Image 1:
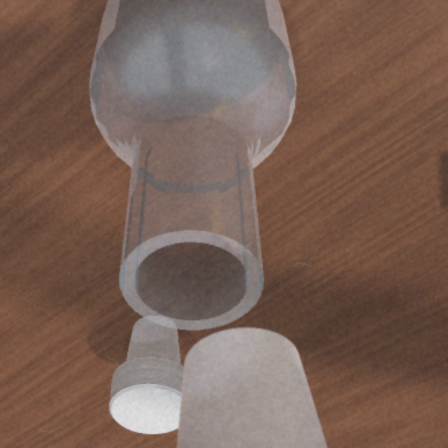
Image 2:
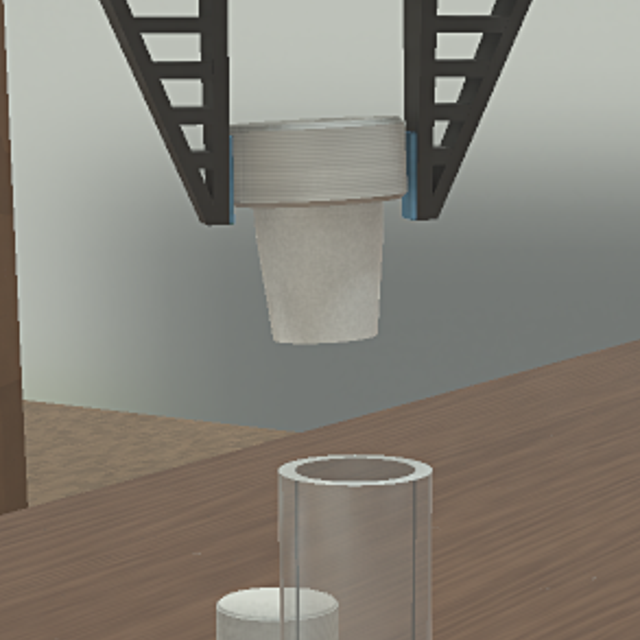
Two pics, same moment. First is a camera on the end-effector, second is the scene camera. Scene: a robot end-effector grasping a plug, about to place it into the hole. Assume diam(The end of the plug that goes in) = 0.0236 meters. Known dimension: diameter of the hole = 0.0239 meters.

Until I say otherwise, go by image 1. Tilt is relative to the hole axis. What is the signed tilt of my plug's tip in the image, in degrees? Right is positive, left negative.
-2°

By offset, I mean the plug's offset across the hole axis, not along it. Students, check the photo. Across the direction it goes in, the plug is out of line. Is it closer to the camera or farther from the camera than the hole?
Closer

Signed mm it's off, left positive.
-9.1 mm

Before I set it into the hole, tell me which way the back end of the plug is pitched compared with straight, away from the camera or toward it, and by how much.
Away from the camera by 2°

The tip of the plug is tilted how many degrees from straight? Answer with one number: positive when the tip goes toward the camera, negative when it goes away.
+2°

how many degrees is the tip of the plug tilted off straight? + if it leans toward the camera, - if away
+2°
